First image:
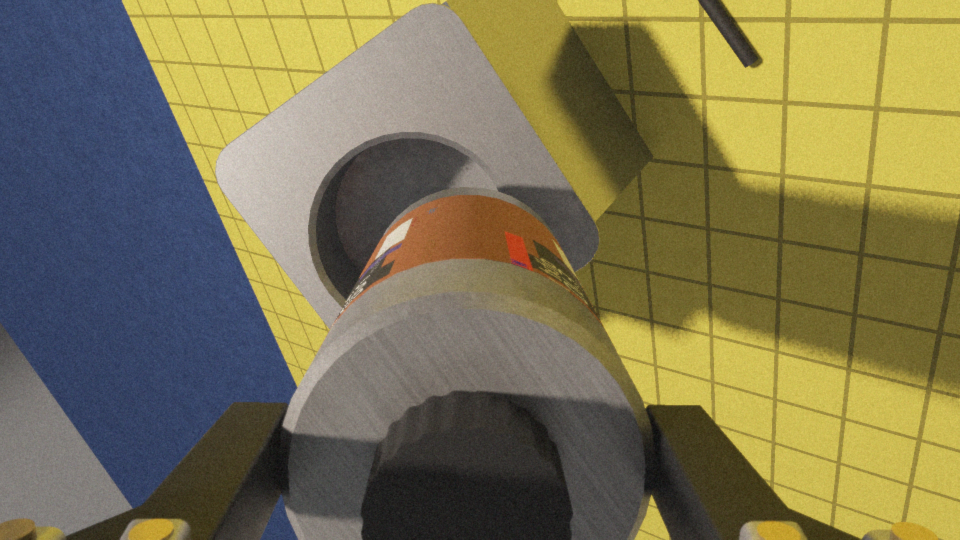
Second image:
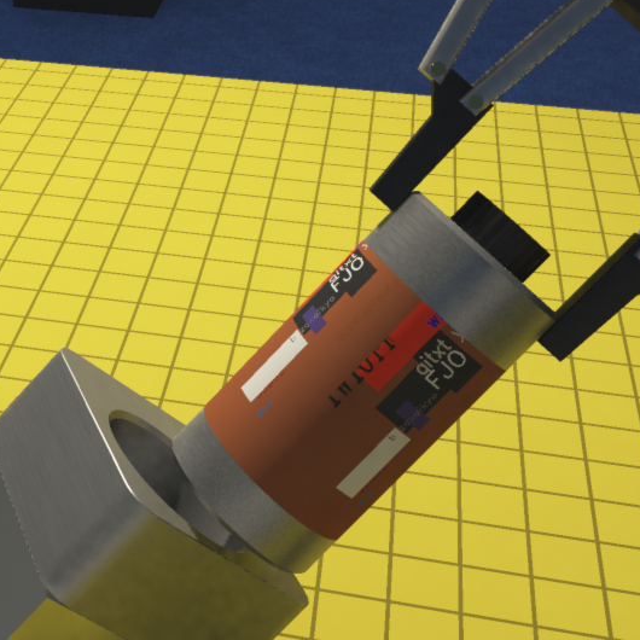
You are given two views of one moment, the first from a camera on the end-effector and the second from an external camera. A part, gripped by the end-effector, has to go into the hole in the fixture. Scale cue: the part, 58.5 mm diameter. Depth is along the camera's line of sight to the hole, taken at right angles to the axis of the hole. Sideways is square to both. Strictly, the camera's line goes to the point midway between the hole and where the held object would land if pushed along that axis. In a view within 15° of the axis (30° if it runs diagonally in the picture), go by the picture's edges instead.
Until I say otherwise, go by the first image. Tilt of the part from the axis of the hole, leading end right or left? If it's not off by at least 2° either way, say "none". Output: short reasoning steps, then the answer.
Leading end at [468, 283]
50 mm back along its center line: [468, 338]
If it were straight, that would be at [468, 338]
The difference has a component of 0.0 px left
At about 4.25 px/mm, that's 0.0 / 4.25 = 0.0 mm
Its tail end leans asin(0.0 / 50) = 0° that way
Answer: none
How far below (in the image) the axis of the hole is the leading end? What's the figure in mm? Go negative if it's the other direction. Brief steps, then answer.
Leading end at [468, 283], hole at [412, 236]
Gap along the axis ≈ 9.2 mm
Pushed straight in, it lands at [468, 275]
Its miss has a component of 38.6 px down in the image
Scale that way ≈ 3.15 px/mm
Offset = 38.6 / 3.15 = 12.3 mm
Answer: 12.3
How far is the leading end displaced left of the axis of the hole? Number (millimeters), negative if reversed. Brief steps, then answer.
Leading end at [468, 283], hole at [412, 236]
Gap along the axis ≈ 9.2 mm
Pushed straight in, it lands at [468, 275]
Its miss has a component of 56.3 px right
Scale that way ≈ 3.23 px/mm
Offset = 56.3 / 3.23 = 17.4 mm
Answer: -17.4
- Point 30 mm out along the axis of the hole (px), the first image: [403, 259]
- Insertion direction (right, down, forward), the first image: [-0.01, -0.24, 0.97]
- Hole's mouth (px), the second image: [179, 479]
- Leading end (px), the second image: [235, 507]
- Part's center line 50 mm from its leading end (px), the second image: [342, 397]
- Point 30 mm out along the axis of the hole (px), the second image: [240, 415]
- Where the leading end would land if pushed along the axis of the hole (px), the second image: [216, 526]
